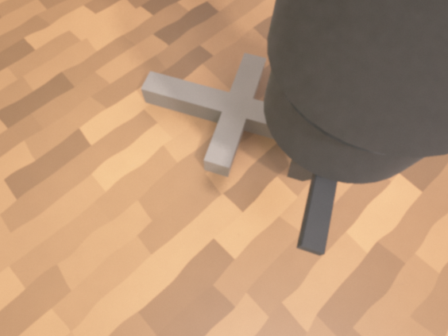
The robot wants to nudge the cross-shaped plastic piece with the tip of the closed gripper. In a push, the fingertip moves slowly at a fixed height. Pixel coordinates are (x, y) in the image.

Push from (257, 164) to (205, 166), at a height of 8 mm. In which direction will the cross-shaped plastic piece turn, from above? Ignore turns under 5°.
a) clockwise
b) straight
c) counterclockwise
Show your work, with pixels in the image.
In the image, it goes mostly left.
The center of mass is at (236, 111).
The push's line passes below the center of mass.
Pushing left, below the center of mass, turns it clockwise.
Answer: a
